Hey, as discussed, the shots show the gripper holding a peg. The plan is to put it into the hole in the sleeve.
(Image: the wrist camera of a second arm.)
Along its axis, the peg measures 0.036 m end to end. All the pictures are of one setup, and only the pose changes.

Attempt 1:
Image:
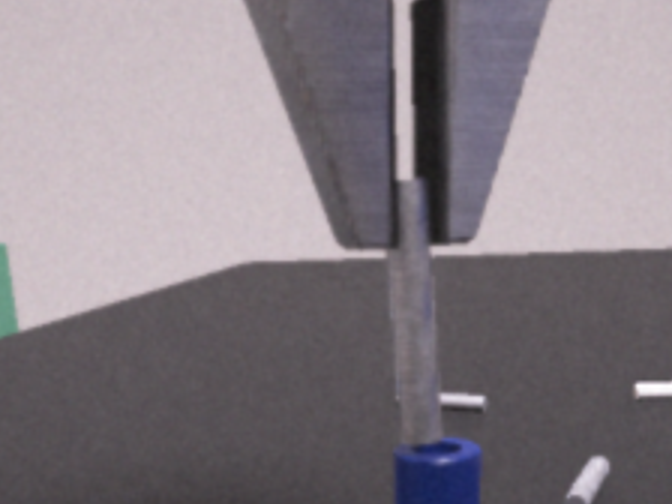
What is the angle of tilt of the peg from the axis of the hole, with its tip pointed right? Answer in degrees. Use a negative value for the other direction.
+3

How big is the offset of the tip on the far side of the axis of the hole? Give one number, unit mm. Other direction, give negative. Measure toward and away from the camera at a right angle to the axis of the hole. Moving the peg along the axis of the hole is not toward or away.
-1

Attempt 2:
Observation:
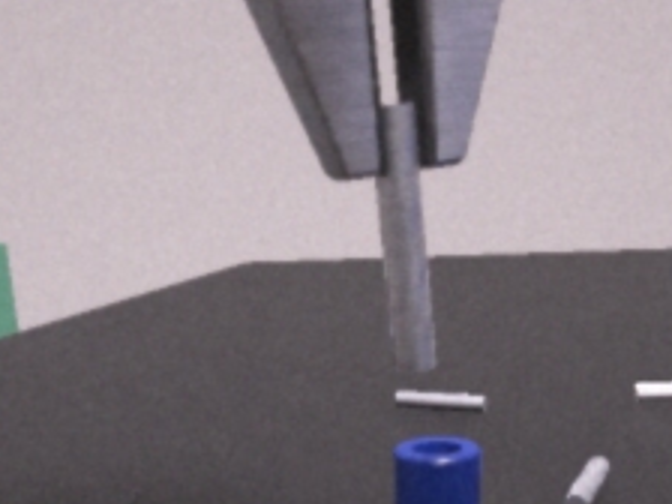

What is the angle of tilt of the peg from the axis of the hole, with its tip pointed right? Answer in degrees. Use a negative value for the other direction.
+4

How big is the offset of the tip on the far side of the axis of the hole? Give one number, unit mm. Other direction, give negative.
+3

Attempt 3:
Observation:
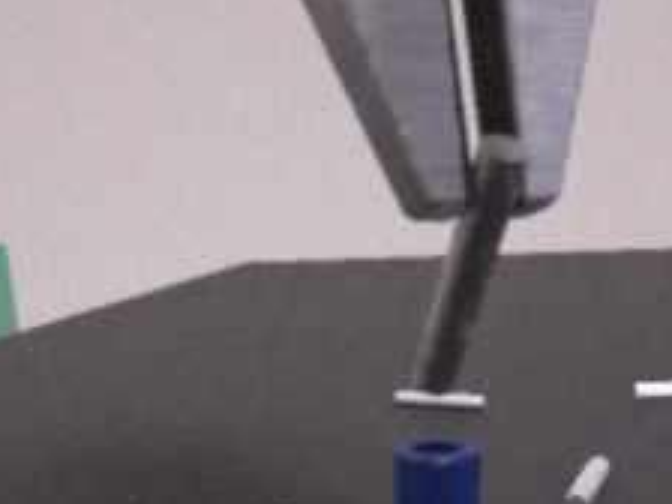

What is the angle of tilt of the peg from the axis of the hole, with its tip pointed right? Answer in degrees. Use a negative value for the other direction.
-14

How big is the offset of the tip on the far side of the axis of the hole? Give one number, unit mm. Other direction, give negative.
0
